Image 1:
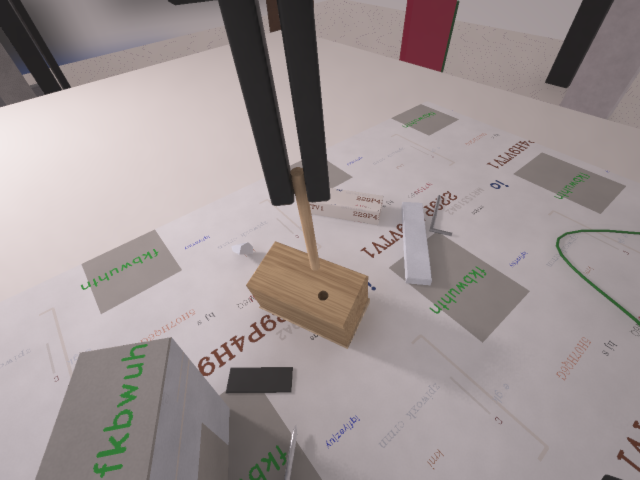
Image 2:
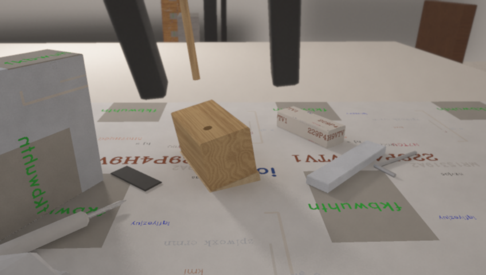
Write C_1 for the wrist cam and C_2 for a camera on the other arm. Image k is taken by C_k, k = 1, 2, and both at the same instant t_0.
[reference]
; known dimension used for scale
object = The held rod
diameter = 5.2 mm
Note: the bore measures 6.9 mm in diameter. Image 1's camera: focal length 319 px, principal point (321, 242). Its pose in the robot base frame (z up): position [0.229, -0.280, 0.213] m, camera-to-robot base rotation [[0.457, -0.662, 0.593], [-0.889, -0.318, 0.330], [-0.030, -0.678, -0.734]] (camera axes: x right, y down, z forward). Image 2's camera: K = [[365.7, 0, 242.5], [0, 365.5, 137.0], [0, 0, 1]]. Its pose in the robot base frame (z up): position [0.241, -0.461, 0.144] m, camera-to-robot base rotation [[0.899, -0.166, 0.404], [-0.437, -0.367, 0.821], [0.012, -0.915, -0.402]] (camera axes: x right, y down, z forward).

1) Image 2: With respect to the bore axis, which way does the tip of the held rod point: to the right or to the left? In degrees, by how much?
3° left
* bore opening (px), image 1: (323, 295)
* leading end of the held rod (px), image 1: (315, 266)
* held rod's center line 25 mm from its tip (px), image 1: (310, 238)
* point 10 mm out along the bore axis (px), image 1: (321, 288)
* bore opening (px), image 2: (207, 128)
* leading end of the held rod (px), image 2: (196, 79)
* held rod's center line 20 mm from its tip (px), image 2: (191, 50)
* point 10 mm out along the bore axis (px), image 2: (205, 115)
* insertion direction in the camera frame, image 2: [0.15, 0.87, 0.47]
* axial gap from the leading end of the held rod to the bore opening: 38.4 mm
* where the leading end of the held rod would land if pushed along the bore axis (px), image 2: (207, 128)
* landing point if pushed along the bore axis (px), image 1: (323, 295)
